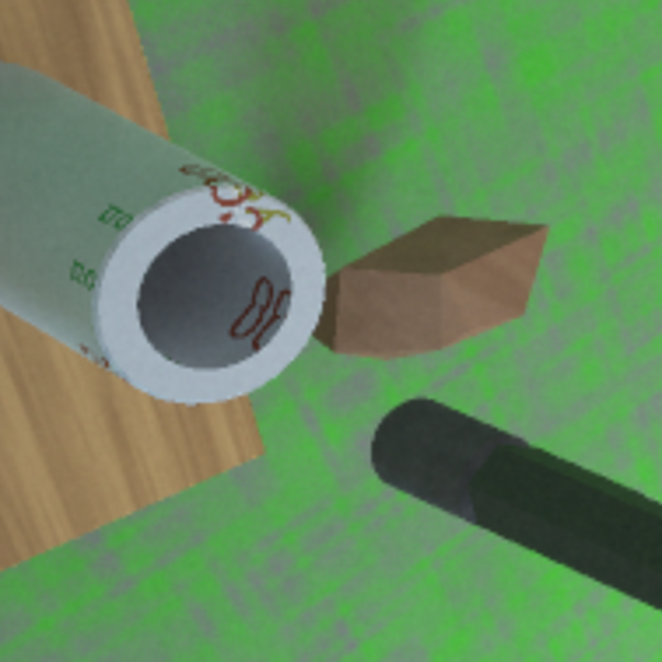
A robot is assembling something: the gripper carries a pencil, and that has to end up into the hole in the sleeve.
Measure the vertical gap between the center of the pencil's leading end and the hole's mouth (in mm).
34.4

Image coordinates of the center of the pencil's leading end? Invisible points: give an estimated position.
(406, 440)

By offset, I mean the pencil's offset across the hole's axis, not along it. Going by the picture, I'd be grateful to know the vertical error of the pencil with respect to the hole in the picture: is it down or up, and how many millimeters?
Down, 3.1 mm

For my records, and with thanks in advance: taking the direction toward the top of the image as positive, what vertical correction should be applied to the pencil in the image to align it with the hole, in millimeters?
+3.1 mm

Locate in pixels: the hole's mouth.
(217, 298)

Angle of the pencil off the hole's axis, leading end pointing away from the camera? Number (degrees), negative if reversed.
0

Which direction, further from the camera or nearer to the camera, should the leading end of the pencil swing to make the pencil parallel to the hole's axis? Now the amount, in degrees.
0°

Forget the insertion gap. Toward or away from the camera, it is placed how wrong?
Too much toward the camera

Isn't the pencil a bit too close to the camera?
Yes

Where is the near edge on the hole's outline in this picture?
(152, 260)

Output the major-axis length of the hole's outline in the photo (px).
160

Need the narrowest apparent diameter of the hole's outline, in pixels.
139

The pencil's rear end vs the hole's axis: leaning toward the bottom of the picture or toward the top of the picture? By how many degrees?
4° up

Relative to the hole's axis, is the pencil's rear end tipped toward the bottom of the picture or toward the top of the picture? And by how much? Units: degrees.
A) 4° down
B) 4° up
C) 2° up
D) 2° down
B

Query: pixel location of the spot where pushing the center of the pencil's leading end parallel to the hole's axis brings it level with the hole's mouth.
(183, 312)
